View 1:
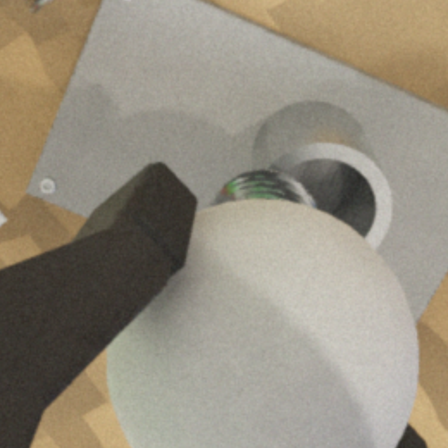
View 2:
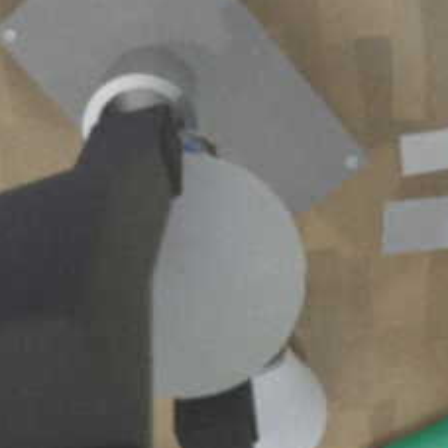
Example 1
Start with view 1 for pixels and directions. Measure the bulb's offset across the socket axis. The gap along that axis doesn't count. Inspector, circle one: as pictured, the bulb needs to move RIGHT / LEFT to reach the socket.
Right
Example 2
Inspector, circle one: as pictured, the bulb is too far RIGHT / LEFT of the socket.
Left
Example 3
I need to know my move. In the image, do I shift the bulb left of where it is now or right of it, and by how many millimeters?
Right of it, 14.2 mm
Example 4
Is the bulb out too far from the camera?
No
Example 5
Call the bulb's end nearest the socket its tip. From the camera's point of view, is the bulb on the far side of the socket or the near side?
The near side
